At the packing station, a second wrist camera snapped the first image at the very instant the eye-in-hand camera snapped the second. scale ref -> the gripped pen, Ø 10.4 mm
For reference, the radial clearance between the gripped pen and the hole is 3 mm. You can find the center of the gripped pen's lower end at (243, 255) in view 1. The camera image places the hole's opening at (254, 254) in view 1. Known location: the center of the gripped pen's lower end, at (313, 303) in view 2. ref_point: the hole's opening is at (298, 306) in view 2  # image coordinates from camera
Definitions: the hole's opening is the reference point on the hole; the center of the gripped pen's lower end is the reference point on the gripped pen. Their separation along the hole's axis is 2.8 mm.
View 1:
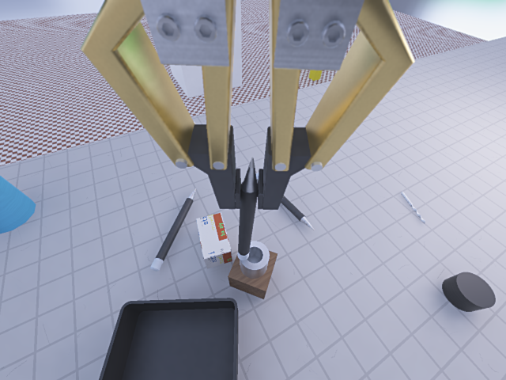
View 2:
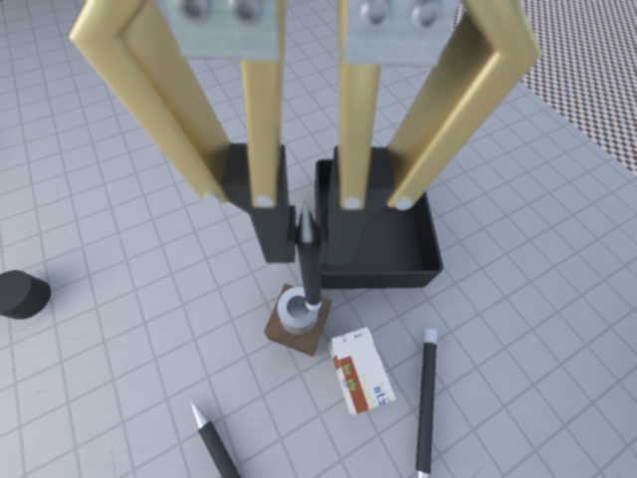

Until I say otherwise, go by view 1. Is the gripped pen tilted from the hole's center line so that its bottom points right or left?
left
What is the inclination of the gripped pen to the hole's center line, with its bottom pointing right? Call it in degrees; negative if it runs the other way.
-3
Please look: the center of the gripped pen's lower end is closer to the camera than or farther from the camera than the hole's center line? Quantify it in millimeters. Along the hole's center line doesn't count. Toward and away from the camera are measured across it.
1.8 mm closer
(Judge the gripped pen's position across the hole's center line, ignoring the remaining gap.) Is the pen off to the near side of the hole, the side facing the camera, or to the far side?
near
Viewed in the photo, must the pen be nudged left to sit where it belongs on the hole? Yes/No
No
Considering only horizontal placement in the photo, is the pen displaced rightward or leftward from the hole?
It's displaced leftward.
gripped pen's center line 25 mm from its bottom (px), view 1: (244, 244)
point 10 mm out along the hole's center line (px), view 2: (297, 302)
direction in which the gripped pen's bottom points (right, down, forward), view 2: [0.01, 0.46, 0.89]
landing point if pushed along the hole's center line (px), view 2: (313, 304)
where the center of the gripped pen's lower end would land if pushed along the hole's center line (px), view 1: (243, 256)
